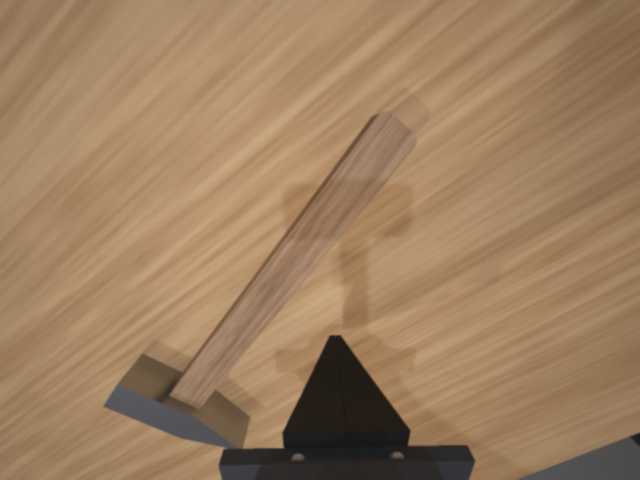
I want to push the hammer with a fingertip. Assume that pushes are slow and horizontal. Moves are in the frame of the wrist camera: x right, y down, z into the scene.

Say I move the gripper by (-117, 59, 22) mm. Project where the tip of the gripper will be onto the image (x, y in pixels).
(160, 419)

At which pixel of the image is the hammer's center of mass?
(187, 389)

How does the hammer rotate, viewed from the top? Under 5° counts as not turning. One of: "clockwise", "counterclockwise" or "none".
clockwise
